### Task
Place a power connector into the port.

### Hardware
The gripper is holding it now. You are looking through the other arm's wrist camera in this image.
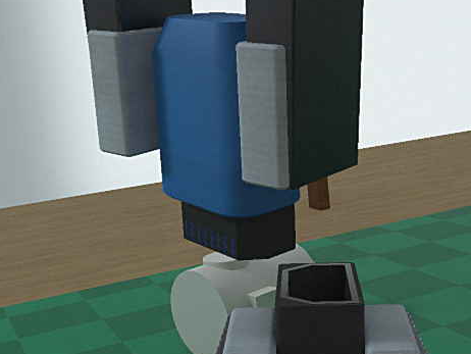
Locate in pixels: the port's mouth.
(317, 282)
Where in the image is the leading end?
(232, 242)
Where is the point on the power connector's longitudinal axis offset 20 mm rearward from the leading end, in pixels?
(227, 135)
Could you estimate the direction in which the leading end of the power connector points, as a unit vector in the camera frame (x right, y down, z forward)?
[0.02, 0.94, 0.33]
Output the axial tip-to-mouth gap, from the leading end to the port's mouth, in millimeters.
8
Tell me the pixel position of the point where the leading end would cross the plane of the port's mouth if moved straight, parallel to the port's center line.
(234, 282)
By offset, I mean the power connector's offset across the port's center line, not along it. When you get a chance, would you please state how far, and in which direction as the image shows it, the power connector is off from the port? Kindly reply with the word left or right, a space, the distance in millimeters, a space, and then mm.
left 15 mm
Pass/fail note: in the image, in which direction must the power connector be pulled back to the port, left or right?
Right
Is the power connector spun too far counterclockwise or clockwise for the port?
Counterclockwise
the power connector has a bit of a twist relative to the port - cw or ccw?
ccw
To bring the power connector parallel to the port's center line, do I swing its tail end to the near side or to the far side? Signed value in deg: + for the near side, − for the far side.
-7
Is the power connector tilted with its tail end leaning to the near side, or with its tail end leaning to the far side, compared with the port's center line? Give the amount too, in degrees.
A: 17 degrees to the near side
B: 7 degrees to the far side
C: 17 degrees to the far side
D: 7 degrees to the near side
D
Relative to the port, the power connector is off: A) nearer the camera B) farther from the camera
B
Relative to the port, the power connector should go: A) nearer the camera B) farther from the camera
A
